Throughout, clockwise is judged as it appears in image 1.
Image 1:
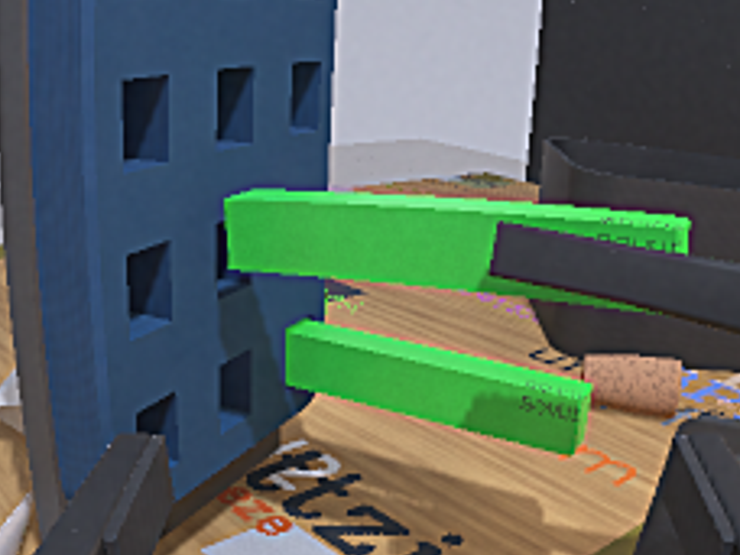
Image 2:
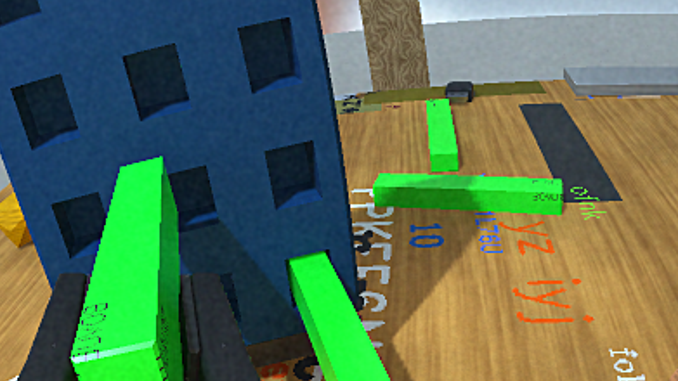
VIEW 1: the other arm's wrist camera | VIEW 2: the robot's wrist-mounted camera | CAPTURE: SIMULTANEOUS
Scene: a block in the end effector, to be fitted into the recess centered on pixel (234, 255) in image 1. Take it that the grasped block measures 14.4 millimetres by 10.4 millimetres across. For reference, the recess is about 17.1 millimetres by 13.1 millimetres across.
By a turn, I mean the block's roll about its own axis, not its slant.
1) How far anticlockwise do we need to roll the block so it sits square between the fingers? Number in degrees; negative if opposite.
-15.7
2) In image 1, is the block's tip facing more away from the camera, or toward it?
away
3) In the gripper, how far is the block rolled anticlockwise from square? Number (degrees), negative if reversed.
15.7
